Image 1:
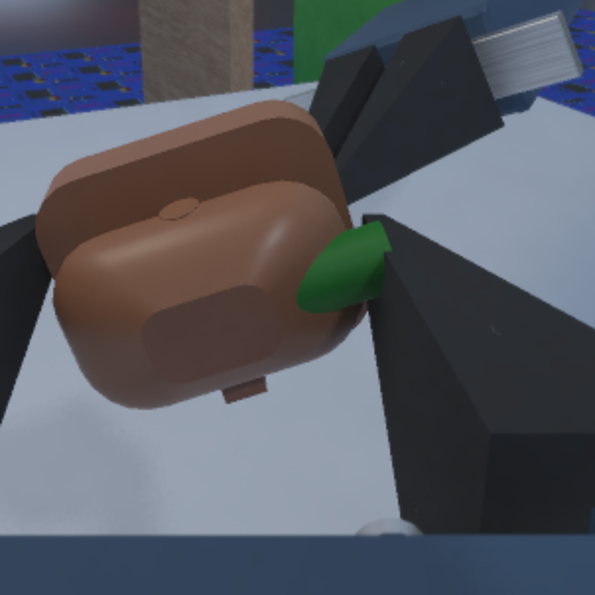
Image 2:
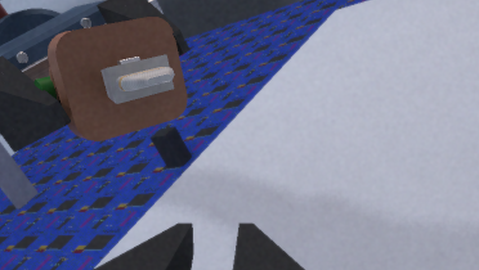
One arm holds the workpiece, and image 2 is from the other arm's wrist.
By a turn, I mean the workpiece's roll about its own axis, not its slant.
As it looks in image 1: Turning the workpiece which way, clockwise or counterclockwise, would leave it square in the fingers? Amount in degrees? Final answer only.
17 degrees clockwise
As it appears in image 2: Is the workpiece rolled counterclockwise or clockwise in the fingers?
Clockwise
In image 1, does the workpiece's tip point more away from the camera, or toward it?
Away
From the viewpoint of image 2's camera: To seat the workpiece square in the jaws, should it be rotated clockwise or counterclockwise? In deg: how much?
17 degrees counterclockwise
